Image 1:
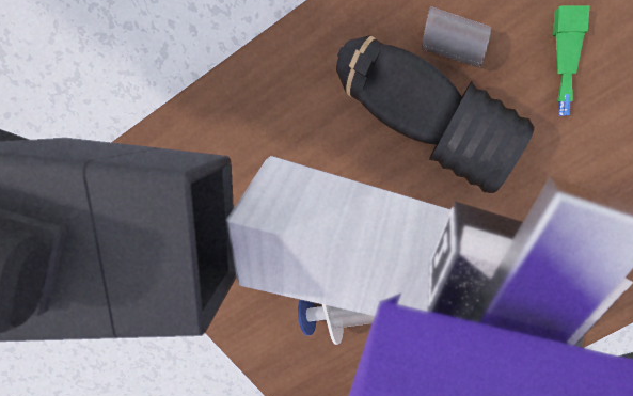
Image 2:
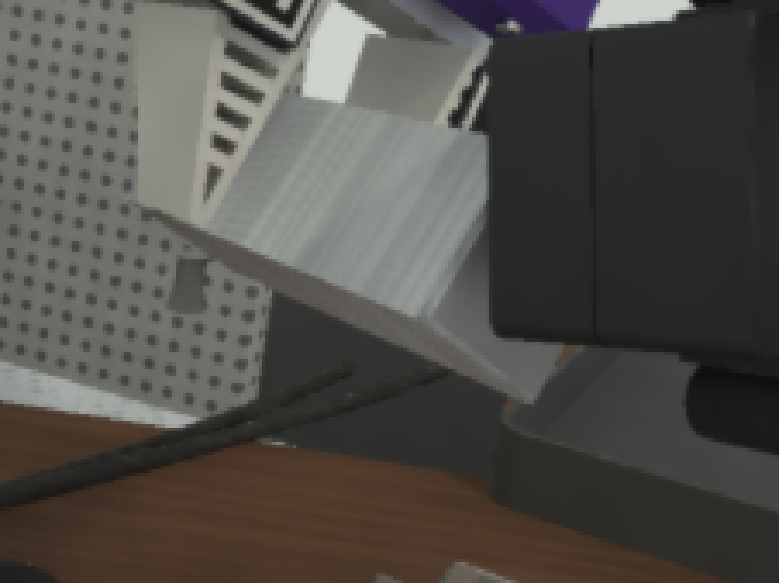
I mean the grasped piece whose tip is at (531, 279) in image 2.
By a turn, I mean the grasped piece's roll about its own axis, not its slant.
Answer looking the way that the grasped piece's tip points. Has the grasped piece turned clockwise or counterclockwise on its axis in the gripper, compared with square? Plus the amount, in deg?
11° counterclockwise
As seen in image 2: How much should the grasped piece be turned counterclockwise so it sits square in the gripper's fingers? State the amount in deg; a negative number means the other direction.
11
